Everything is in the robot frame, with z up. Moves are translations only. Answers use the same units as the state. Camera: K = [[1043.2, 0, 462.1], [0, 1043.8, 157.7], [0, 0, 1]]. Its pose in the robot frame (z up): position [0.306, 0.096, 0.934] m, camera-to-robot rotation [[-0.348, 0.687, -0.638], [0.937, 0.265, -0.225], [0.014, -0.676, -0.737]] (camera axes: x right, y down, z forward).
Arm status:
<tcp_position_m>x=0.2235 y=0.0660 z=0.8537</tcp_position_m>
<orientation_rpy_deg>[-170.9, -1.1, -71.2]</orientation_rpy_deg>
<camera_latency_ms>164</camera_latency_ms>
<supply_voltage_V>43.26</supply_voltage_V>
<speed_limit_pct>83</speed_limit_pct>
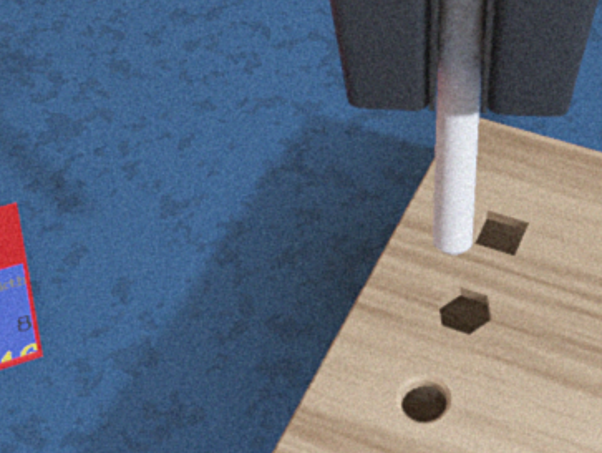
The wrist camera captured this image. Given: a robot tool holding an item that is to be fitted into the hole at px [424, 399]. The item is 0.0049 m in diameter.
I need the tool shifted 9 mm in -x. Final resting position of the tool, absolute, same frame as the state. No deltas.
x=0.2145 y=0.0660 z=0.8537
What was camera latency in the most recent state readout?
164 ms
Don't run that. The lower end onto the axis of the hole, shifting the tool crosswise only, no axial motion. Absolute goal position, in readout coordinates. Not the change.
x=0.2315 y=0.0651 z=0.8537
